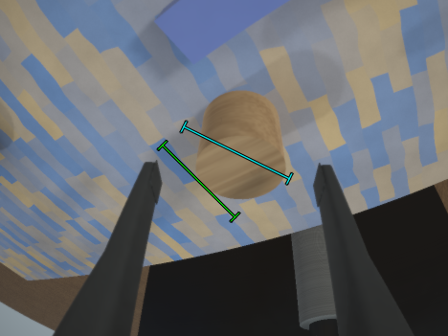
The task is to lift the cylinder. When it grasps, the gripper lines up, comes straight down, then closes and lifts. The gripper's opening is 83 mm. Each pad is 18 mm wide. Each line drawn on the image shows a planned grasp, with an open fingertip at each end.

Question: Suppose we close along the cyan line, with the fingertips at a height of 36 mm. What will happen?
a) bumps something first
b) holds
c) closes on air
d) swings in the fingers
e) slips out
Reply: b
